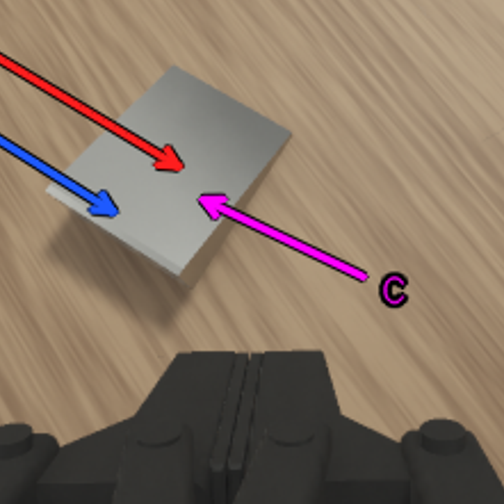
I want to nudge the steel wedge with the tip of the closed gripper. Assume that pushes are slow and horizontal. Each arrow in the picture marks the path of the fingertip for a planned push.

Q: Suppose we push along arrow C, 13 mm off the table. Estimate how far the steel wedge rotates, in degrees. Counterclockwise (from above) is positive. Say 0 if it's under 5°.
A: 0
